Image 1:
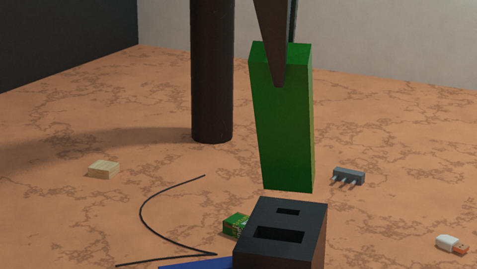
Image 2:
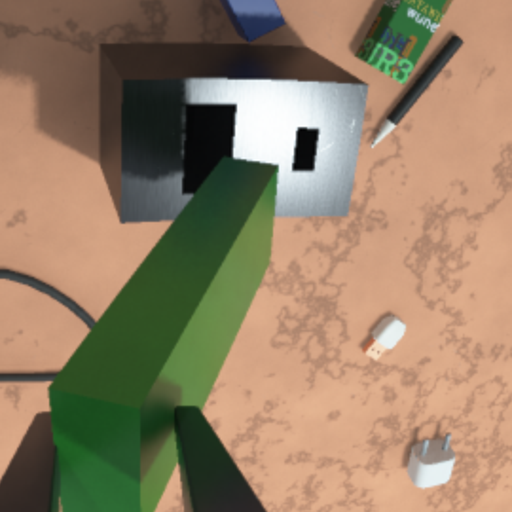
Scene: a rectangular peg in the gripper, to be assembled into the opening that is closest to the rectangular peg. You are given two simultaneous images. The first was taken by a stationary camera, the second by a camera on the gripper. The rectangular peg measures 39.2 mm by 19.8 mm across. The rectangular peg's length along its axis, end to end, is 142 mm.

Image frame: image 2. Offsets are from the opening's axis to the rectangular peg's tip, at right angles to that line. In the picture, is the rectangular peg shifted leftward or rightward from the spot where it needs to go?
It's shifted rightward.
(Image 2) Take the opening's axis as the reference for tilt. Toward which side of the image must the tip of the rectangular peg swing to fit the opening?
Left
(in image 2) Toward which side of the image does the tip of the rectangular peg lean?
Right
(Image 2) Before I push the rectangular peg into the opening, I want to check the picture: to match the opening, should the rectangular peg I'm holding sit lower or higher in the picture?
higher
